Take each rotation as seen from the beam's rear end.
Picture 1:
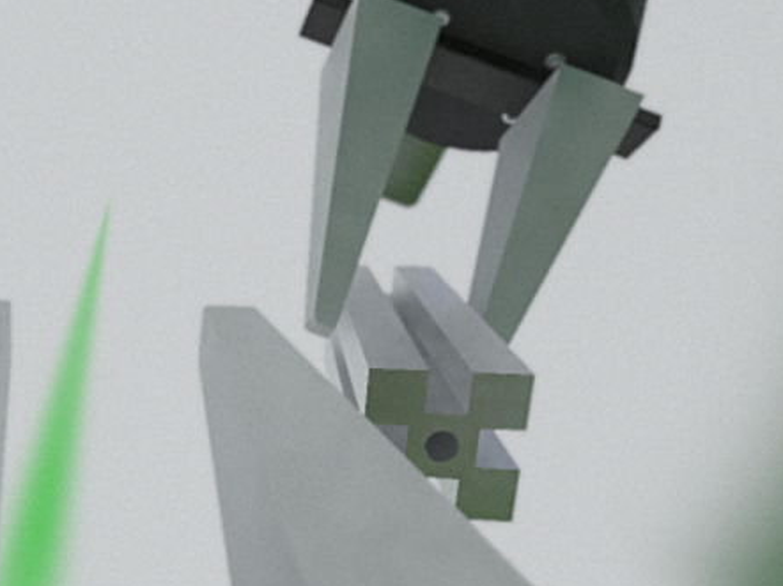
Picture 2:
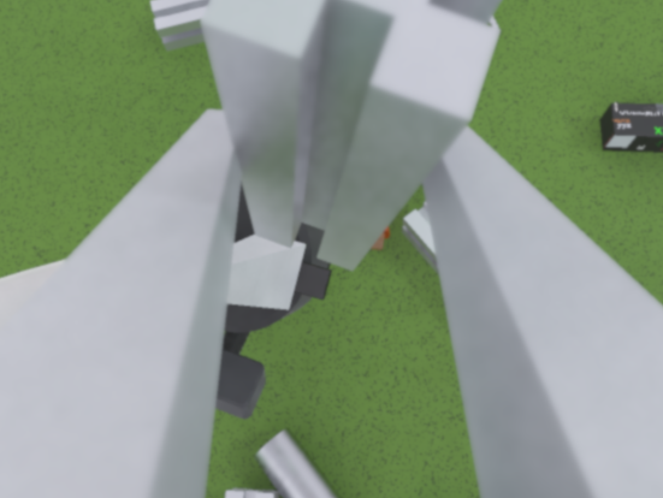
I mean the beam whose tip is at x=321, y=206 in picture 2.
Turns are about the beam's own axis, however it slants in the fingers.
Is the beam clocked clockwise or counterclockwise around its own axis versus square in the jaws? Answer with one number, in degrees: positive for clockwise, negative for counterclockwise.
19
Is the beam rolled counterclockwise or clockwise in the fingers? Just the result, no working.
clockwise
